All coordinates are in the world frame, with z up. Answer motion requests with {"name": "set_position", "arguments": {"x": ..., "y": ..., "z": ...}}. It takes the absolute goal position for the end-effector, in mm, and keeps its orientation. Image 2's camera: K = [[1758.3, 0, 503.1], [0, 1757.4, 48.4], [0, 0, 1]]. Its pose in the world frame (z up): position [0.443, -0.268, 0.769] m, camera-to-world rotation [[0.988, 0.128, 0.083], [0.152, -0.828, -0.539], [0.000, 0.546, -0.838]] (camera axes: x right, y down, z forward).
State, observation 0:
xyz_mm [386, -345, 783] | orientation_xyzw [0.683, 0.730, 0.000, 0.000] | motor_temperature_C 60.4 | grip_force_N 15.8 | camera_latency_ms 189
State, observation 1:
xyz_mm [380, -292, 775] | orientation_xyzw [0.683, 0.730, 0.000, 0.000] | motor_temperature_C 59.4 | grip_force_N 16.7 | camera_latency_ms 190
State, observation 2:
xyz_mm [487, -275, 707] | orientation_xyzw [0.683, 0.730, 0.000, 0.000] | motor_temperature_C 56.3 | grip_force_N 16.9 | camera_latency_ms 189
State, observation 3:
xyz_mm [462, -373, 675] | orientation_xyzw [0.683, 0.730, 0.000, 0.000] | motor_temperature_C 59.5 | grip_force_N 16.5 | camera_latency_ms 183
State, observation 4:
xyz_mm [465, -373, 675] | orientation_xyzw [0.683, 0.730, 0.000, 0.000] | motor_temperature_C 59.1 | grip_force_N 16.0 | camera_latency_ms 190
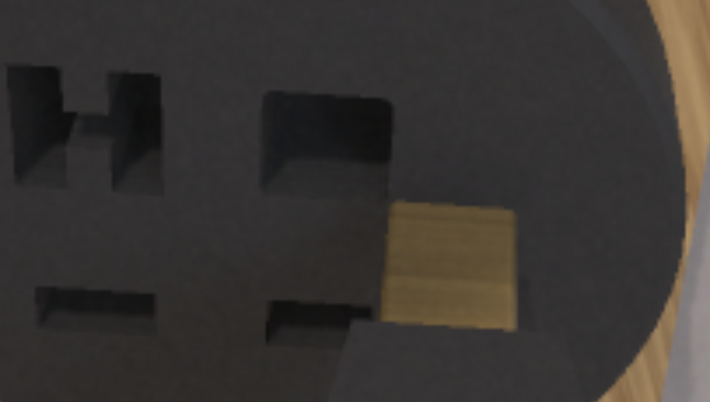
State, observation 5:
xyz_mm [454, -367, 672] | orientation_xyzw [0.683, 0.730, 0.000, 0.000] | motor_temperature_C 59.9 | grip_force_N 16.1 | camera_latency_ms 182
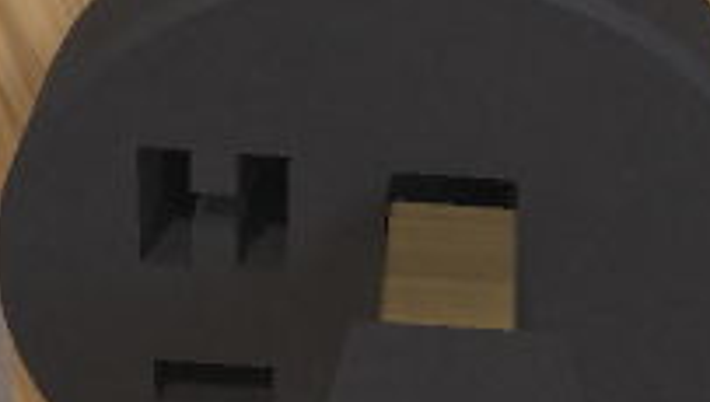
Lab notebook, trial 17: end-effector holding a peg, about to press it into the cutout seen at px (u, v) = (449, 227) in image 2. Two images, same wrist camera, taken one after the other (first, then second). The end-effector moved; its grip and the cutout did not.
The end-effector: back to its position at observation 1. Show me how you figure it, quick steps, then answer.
Now at [454, -367, 672]
Move by [-74, 75, 103]
x: 454 - 74 = 380
y: -367 + 75 = -292
z: 672 + 103 = 775
Answer: {"name": "set_position", "arguments": {"x": 380, "y": -292, "z": 775}}
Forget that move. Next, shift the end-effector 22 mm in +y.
{"name": "set_position", "arguments": {"x": 454, "y": -345, "z": 672}}
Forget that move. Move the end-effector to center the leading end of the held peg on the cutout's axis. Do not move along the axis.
{"name": "set_position", "arguments": {"x": 454, "y": -367, "z": 672}}
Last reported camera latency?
182 ms
